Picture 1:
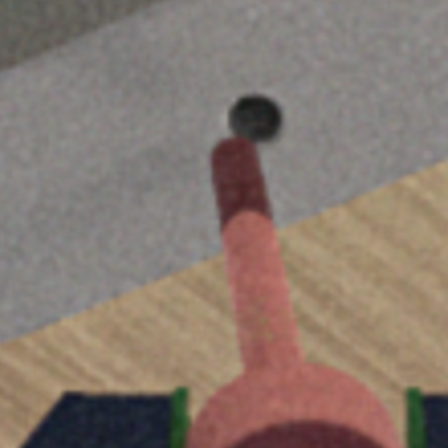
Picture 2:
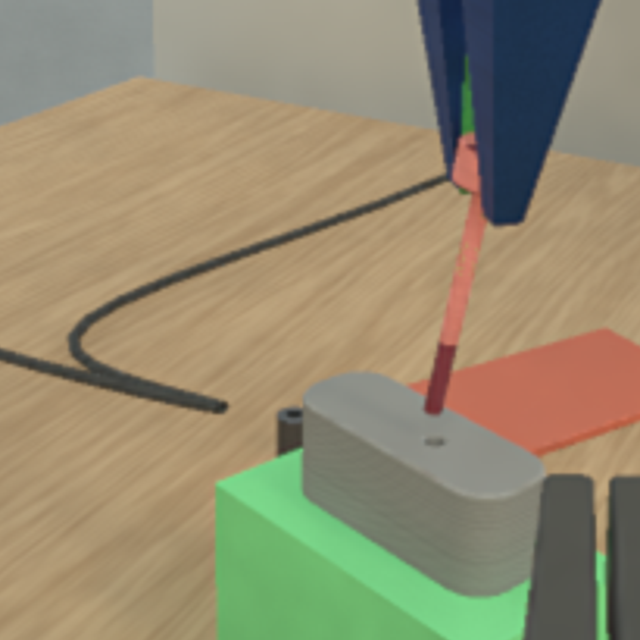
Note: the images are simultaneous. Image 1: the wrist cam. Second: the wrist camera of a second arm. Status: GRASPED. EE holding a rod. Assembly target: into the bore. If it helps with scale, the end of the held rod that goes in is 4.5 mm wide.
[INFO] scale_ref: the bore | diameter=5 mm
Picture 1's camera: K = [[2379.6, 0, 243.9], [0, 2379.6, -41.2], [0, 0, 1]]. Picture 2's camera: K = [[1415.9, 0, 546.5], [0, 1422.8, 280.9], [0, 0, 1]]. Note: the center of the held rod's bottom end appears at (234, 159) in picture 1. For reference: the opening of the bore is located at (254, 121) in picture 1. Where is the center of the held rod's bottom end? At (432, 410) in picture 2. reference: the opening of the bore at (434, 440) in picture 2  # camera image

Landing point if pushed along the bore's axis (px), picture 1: (236, 124)
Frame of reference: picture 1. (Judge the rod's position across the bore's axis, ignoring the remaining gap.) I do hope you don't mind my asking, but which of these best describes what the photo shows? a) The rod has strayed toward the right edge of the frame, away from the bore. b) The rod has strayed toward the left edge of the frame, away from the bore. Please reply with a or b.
b
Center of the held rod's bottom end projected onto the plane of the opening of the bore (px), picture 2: (431, 437)
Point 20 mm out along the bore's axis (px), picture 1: (250, 229)
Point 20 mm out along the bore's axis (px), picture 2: (438, 362)
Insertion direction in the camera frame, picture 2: [-0.08, 0.92, 0.38]
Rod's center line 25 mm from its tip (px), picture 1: (255, 269)
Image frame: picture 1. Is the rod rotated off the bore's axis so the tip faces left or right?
Left
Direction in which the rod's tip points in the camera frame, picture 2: [-0.23, 0.89, 0.41]
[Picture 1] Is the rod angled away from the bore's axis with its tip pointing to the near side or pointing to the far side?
Far side
